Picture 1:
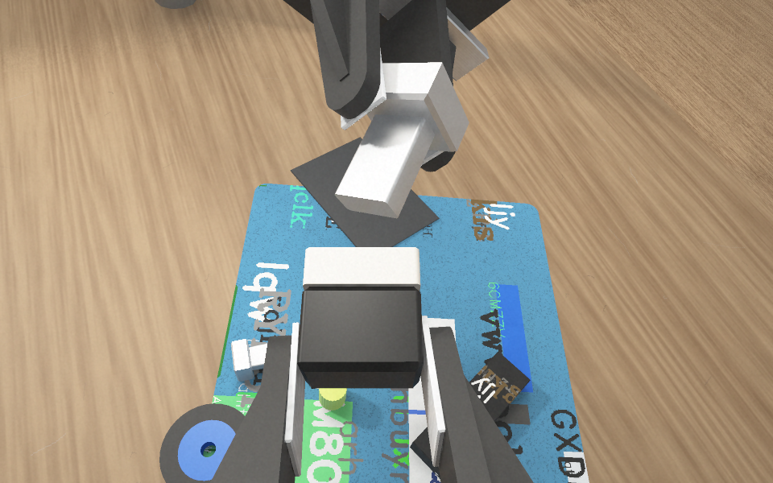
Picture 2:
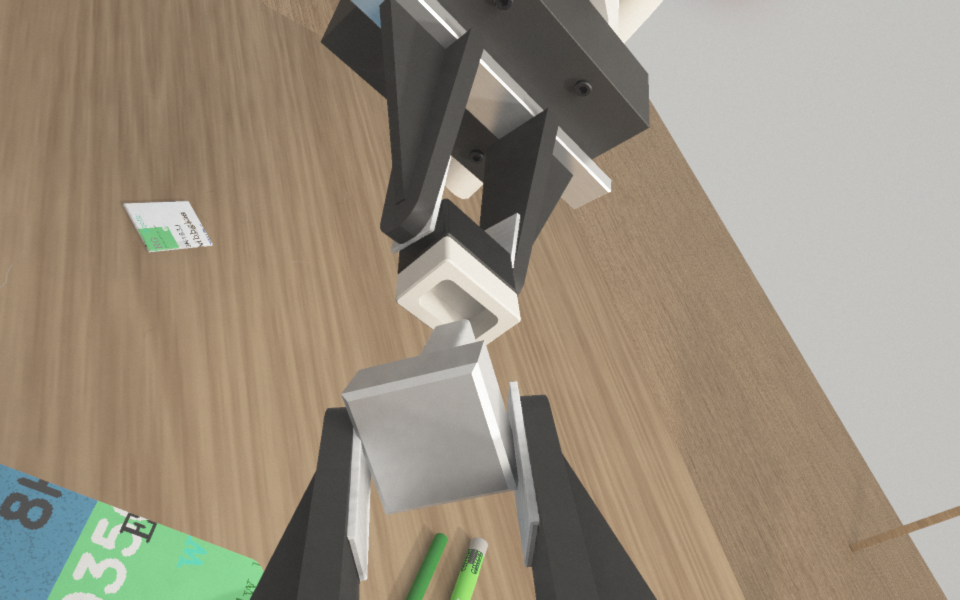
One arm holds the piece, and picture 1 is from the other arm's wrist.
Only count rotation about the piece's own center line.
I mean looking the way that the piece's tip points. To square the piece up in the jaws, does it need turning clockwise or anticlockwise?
clockwise
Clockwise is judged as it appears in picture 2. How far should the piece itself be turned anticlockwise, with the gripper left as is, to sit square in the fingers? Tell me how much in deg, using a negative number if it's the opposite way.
-15
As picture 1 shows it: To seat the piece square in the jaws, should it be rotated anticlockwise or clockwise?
anticlockwise
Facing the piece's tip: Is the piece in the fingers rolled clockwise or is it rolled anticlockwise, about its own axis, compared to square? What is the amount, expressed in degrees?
clockwise, 15°
